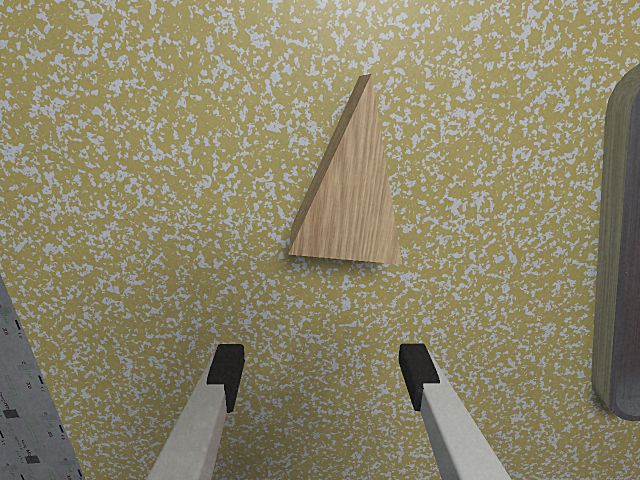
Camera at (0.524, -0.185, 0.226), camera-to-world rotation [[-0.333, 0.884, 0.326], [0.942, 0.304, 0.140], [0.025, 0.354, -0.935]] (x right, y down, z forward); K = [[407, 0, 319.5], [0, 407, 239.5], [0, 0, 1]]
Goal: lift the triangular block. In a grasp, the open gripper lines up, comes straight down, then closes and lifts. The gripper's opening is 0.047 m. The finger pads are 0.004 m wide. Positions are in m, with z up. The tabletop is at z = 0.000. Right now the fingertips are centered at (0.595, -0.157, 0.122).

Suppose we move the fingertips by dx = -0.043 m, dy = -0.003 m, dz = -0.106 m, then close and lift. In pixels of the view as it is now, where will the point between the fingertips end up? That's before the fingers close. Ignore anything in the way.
(338, 159)

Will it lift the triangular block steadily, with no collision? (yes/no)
yes

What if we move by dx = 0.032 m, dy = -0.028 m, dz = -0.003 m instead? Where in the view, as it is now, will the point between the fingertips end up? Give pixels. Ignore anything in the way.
(208, 401)

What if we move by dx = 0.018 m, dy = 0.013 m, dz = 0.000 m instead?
(340, 408)

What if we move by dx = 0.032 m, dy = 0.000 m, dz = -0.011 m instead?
(290, 405)

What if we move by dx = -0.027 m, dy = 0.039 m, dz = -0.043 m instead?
(435, 257)
